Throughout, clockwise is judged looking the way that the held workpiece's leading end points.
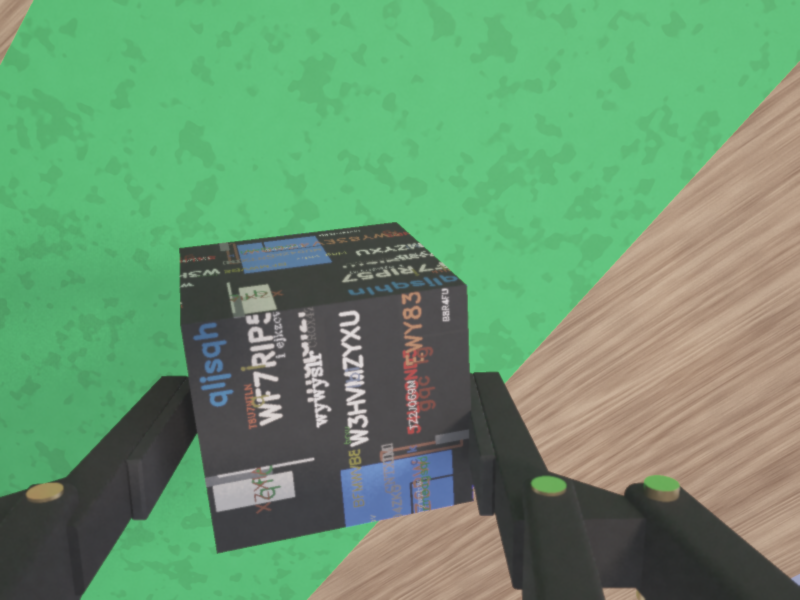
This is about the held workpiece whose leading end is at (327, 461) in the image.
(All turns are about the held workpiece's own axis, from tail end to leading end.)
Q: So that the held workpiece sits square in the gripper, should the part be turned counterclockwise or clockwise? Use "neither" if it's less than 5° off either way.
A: clockwise
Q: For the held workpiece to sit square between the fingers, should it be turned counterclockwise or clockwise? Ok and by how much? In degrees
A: clockwise, 14°
